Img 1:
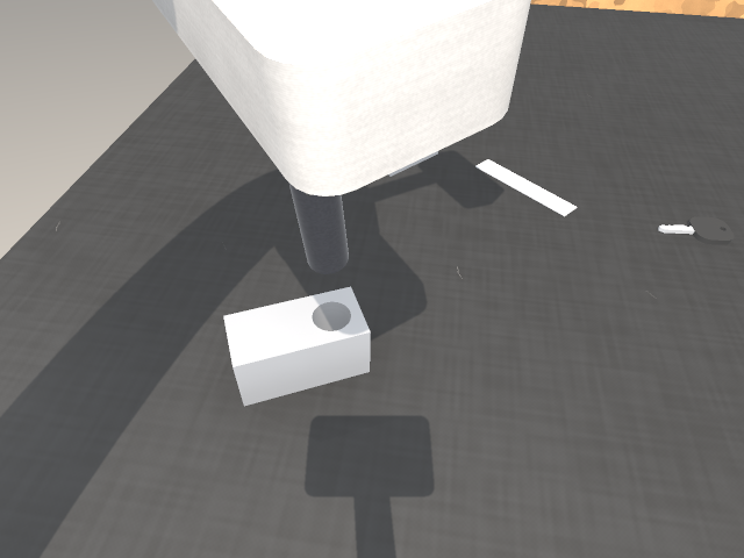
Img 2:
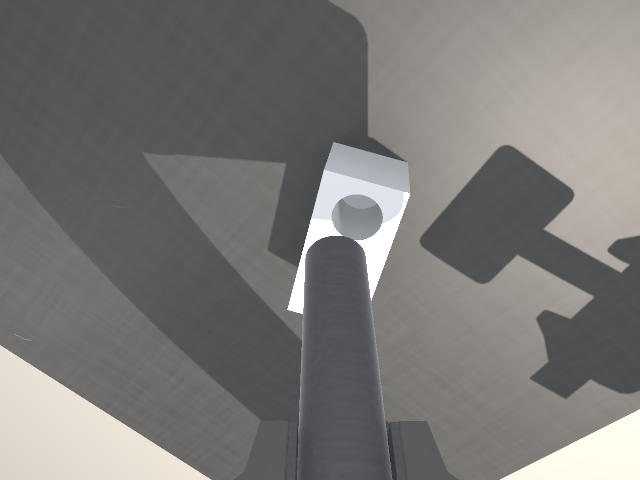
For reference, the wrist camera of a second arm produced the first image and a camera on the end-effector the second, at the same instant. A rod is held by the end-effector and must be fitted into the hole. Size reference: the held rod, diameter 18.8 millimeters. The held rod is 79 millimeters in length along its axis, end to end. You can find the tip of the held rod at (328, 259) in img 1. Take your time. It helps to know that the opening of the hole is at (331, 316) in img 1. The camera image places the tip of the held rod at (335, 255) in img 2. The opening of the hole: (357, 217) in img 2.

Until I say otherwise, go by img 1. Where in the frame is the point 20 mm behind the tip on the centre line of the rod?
(323, 231)
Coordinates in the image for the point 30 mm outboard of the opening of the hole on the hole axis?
(329, 272)
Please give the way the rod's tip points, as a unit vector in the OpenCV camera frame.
[0.03, 0.57, 0.82]
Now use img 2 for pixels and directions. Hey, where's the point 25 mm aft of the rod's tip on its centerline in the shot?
(337, 313)
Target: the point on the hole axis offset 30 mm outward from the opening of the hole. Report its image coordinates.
(351, 259)
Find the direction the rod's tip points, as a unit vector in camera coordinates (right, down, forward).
[0.00, -0.60, 0.80]
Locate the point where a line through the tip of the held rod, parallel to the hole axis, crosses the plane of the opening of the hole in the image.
(344, 211)
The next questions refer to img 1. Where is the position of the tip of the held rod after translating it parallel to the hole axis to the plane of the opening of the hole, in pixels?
(331, 307)
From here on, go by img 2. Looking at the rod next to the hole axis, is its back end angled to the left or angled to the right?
right
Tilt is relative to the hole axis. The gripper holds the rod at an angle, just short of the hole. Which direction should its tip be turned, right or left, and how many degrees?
Right, 8 degrees
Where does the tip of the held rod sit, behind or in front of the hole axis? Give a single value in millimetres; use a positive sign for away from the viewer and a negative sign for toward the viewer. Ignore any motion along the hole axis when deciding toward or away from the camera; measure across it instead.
-1.9
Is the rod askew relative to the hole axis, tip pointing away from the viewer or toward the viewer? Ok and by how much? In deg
toward, 7 deg
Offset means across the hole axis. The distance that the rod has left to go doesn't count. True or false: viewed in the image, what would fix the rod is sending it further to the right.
True
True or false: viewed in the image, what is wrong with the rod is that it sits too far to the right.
False
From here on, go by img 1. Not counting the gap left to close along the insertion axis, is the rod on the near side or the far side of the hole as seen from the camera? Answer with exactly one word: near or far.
far
